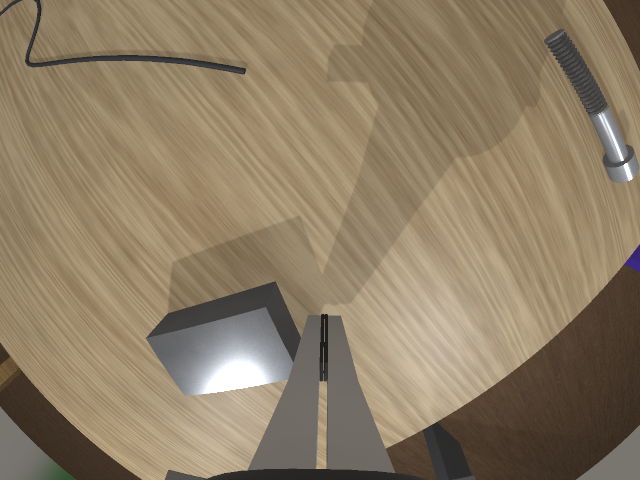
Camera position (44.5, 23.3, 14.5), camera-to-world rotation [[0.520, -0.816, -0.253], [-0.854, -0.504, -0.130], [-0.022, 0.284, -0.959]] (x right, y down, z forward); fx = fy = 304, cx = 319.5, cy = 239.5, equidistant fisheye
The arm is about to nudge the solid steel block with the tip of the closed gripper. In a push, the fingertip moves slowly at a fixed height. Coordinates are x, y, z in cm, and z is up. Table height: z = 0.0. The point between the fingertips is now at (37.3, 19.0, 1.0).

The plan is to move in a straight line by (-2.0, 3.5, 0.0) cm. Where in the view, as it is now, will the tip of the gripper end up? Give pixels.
(246, 319)

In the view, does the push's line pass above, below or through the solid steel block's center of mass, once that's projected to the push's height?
Above it

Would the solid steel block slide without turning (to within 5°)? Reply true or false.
false
